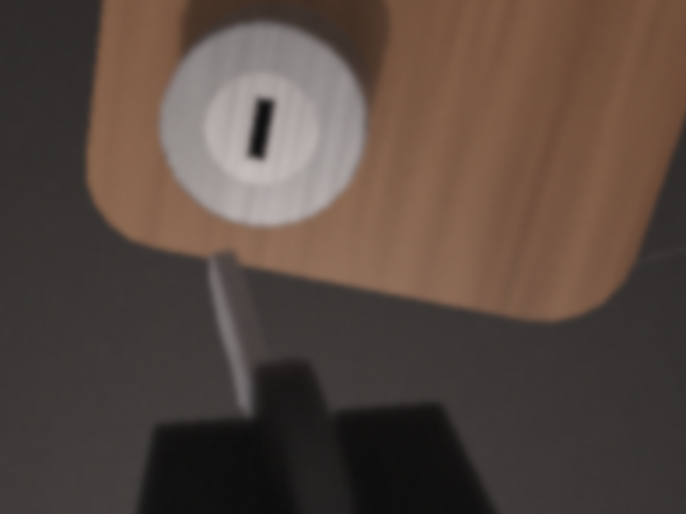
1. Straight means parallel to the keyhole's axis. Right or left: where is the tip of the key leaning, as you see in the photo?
left

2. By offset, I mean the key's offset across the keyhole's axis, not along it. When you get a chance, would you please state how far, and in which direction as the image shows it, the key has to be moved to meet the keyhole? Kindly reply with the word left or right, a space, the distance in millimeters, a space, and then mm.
left 2 mm

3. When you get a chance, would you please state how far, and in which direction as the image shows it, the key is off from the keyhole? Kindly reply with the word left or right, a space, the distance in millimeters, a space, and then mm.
right 2 mm

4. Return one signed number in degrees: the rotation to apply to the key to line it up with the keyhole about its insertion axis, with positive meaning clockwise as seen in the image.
13

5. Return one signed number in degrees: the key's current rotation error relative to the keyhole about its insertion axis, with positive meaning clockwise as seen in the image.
-13
